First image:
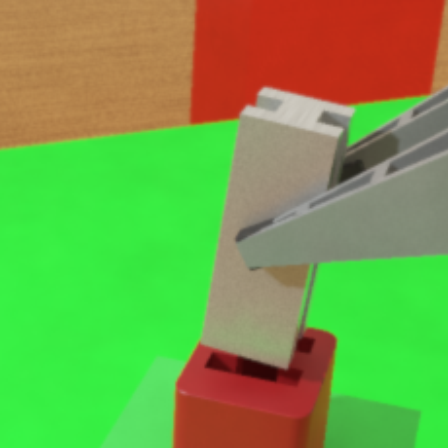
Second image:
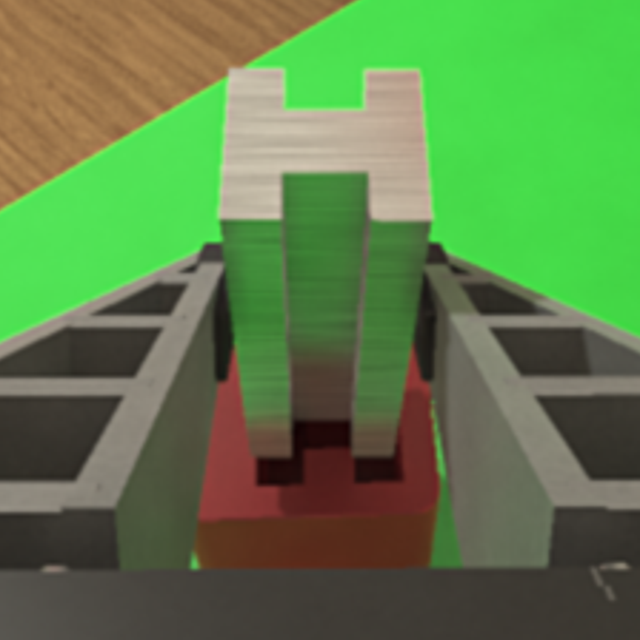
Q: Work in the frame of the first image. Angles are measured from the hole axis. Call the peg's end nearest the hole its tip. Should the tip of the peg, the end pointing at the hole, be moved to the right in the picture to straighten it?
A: Yes

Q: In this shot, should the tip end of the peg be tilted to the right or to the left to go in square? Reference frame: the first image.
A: It should be tilted to the right.

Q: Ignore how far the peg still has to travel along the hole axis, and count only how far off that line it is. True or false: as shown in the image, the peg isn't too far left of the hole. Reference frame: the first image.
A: False
